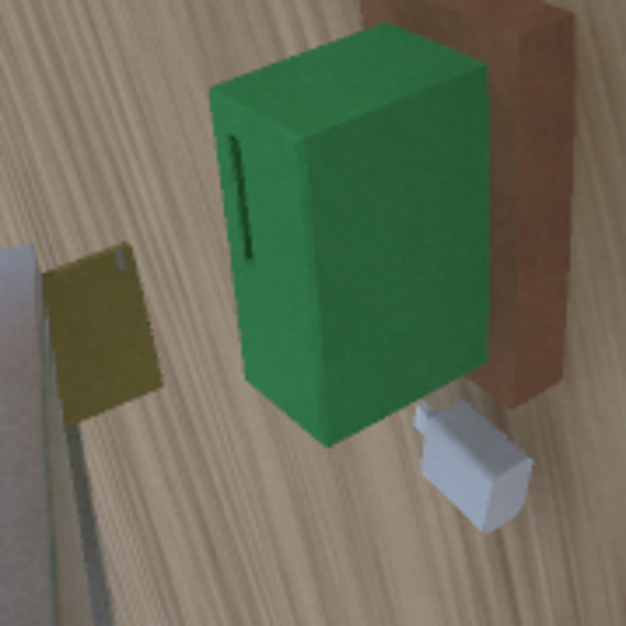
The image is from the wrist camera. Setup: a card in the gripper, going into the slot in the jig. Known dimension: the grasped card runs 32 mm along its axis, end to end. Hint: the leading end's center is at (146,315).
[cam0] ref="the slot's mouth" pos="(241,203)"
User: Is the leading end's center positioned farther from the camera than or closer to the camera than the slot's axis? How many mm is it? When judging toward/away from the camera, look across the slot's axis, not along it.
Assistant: Closer, 14.5 mm

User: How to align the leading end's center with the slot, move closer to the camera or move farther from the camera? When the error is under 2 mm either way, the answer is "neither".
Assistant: Farther

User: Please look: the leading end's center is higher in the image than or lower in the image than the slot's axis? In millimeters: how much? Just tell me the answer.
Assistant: Lower, 10.2 mm

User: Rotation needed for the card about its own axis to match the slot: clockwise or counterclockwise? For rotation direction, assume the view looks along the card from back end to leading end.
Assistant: Clockwise

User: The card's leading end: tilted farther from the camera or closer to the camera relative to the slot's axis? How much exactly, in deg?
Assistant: Closer, 1 degree

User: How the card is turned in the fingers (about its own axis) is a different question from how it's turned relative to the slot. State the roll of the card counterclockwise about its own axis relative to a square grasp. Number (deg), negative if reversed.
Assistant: 6

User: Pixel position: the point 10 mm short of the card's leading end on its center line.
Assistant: (86,339)

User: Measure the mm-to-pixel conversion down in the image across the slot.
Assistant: 5.9

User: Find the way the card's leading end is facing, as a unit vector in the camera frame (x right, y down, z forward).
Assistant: [0.90, -0.36, 0.23]

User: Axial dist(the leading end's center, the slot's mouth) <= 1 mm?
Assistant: No

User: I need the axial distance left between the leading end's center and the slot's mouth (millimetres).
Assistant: 29.4 mm

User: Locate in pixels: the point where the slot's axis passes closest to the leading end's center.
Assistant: (90,267)

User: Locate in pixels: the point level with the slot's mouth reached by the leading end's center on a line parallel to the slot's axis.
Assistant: (303,244)
